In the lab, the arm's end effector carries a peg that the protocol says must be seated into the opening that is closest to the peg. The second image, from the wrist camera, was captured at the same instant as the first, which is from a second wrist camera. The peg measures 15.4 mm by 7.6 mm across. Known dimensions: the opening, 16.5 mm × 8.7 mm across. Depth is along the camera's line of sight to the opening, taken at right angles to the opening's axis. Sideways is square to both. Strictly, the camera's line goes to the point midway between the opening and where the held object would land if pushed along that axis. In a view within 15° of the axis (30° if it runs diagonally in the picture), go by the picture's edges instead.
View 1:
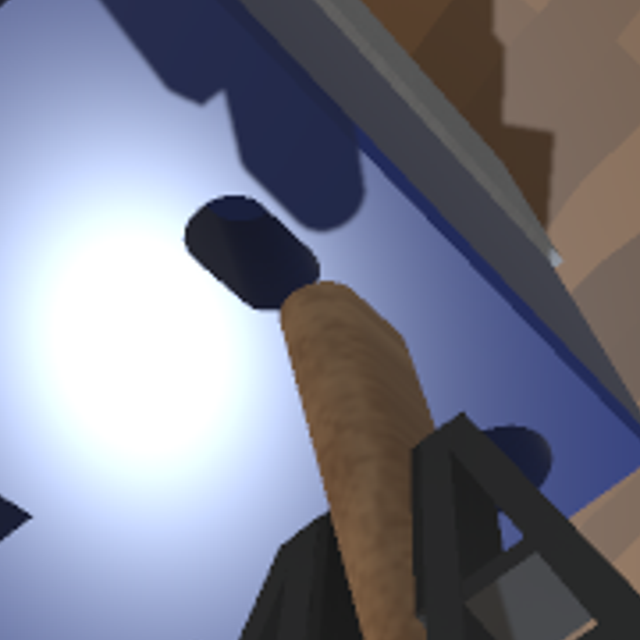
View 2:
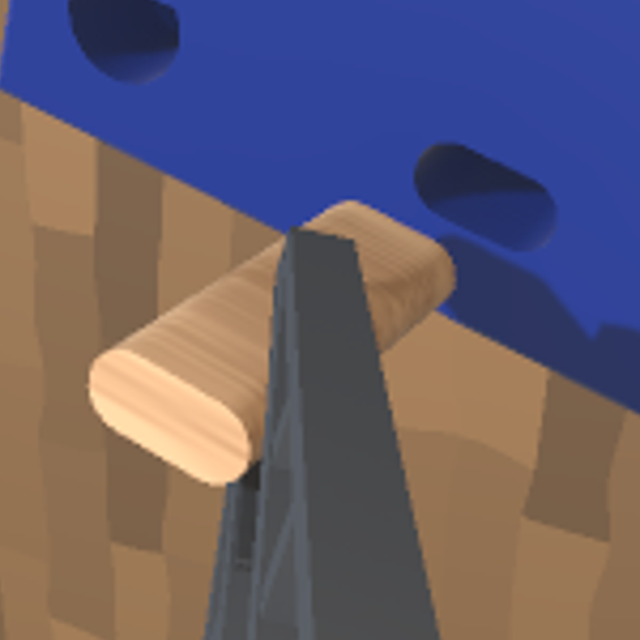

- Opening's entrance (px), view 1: [253, 255]
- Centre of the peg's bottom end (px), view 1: [344, 333]
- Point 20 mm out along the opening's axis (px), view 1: [300, 385]
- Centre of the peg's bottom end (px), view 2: [387, 255]
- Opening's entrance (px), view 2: [484, 197]
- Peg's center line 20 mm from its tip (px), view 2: [296, 322]
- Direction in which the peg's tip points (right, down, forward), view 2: [0.46, -0.39, 0.80]
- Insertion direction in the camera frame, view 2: [0.45, -0.47, 0.76]
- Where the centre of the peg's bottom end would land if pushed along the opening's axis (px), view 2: [434, 209]
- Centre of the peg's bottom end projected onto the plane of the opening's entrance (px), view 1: [313, 257]
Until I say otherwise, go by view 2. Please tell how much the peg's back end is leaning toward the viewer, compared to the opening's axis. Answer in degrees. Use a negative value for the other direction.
3
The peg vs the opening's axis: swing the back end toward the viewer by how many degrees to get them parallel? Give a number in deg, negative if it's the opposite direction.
-3
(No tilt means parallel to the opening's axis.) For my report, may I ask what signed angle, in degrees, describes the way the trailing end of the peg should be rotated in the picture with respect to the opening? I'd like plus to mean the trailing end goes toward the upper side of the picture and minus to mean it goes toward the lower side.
-4°
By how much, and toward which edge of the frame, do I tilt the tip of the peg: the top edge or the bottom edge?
4° toward the top edge
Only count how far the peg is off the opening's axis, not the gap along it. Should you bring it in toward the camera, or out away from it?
In toward the camera
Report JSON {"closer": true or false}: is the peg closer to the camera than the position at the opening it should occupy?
{"closer": false}
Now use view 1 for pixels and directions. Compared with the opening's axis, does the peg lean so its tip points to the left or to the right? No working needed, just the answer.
Right
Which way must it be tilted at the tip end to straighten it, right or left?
left
